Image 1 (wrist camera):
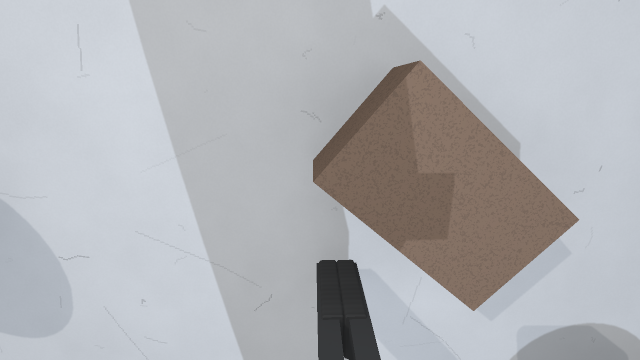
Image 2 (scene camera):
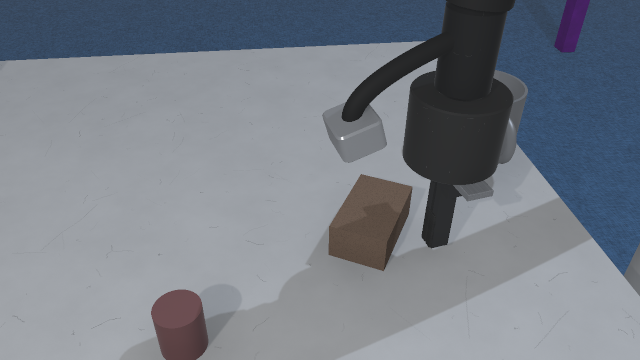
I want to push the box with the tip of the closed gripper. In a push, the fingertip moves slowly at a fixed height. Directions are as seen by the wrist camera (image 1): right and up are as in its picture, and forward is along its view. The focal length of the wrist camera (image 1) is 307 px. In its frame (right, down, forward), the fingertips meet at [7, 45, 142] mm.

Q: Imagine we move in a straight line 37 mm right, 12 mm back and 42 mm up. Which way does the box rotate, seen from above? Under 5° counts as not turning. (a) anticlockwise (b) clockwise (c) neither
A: c

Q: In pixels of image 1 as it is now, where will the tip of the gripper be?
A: [425, 187]
